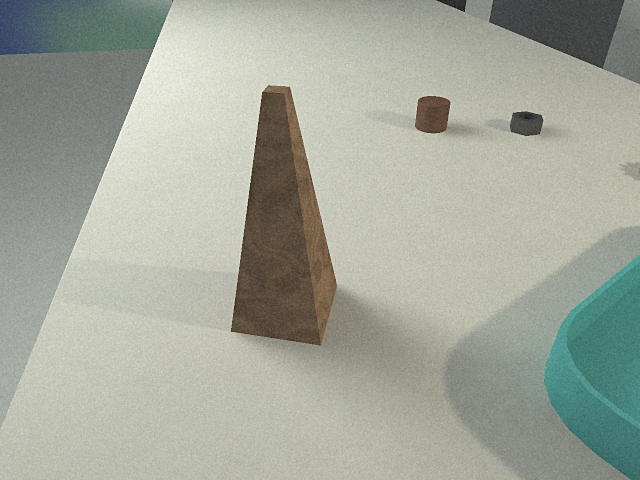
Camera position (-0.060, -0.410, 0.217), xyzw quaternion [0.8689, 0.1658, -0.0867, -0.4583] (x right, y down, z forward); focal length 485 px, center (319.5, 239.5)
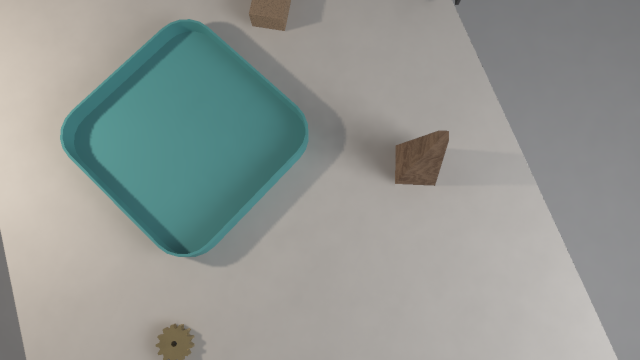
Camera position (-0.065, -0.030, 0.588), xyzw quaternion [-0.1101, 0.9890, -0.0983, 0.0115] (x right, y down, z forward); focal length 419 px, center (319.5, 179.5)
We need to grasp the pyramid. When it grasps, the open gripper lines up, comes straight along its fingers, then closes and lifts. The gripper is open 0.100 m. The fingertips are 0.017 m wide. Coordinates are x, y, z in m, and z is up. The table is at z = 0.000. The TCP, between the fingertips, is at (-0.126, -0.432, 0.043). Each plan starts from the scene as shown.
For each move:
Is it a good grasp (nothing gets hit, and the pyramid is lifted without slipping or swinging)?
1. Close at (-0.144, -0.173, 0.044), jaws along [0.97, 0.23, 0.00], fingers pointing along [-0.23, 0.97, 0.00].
No.
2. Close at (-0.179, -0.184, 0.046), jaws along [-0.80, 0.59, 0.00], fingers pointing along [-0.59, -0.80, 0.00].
No.
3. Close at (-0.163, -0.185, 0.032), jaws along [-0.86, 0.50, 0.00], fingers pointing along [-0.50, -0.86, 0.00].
No.
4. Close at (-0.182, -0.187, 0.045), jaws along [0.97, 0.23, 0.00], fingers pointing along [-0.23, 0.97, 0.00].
Yes.
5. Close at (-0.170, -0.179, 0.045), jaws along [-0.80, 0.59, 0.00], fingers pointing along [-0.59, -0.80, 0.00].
No.
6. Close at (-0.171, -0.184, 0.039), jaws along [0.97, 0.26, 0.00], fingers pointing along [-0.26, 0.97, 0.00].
Yes.
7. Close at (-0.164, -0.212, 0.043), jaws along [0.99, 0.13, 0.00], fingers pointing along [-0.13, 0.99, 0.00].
Yes.
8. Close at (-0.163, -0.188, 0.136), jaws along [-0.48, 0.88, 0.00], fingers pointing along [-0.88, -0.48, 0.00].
No.
